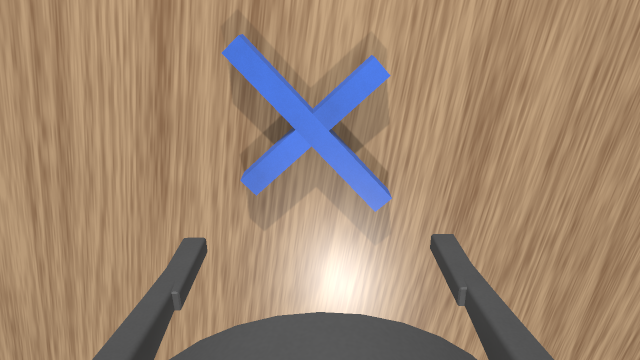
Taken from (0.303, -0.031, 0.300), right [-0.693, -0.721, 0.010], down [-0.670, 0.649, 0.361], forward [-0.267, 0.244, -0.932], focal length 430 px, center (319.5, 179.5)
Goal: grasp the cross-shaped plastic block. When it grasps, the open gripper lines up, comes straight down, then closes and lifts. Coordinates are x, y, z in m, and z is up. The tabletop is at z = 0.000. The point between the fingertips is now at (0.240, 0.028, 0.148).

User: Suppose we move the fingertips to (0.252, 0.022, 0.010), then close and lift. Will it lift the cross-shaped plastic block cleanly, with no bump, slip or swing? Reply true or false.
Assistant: true

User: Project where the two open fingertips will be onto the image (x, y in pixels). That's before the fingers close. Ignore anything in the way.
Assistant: (246, 129) and (376, 127)

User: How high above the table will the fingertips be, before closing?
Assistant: 0.010 m

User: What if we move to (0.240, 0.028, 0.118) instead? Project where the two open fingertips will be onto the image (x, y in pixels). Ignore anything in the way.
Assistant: (221, 213) and (414, 210)

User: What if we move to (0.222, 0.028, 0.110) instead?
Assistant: (252, 229) and (434, 227)

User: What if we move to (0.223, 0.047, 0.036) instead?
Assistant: (248, 194) and (383, 192)

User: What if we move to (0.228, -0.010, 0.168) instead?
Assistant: (293, 228) and (554, 224)

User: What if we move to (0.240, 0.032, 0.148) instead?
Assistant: (200, 251) and (422, 247)

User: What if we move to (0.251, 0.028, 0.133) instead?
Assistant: (194, 211) and (405, 208)

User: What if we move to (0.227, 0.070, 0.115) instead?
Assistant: (187, 278) and (365, 275)

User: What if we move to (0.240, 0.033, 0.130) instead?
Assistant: (208, 232) and (411, 229)
